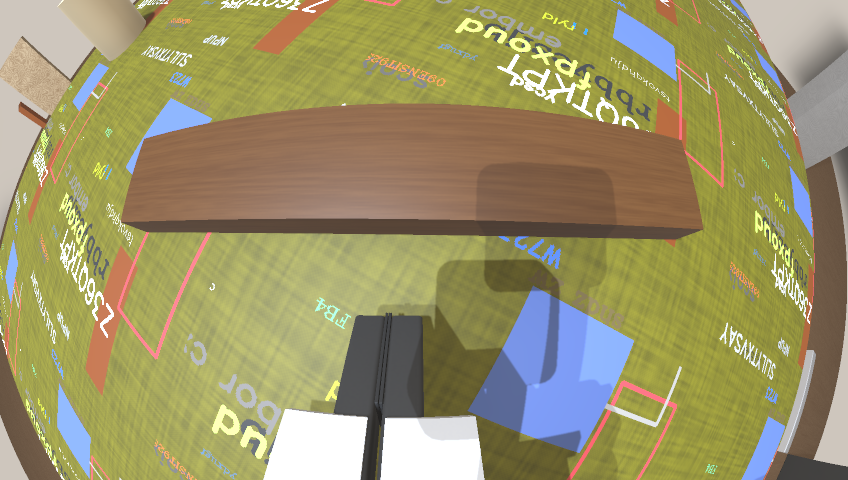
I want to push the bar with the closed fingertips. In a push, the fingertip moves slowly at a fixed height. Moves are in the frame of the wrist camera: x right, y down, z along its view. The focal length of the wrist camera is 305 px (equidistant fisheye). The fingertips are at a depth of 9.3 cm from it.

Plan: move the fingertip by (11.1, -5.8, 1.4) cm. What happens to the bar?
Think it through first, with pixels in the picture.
The push goes from (390, 327) to (650, 170).
In the picture, it goes mostly right.
The center of mass is at (395, 168).
The push's line passes below the center of mass.
Pushing right, below the center of mass, turns it counterclockwise.
Answer: It slides, and turns counterclockwise by about 10° (seen from above).
